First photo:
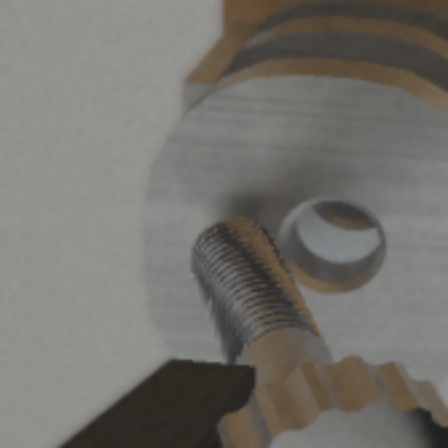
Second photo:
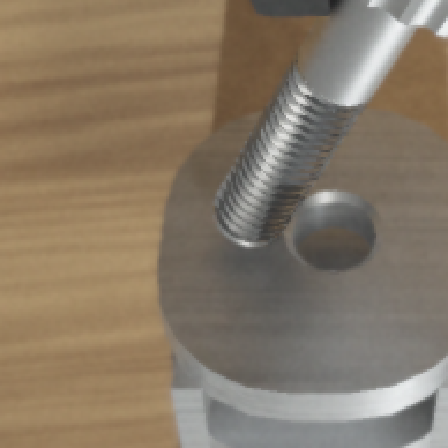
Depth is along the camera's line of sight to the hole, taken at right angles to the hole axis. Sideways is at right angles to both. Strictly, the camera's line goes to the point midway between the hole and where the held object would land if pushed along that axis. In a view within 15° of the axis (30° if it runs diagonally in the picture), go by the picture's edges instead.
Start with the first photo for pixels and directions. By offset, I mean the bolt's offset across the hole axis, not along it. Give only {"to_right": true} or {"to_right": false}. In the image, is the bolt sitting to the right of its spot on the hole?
{"to_right": false}

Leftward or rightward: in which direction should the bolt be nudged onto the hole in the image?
Rightward

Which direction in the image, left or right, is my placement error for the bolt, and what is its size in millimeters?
Left, 8.2 mm

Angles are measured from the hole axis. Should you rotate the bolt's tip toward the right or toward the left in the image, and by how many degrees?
Toward the right, 20°

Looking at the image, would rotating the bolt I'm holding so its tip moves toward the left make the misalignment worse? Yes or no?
Yes

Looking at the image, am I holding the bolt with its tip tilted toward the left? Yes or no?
Yes
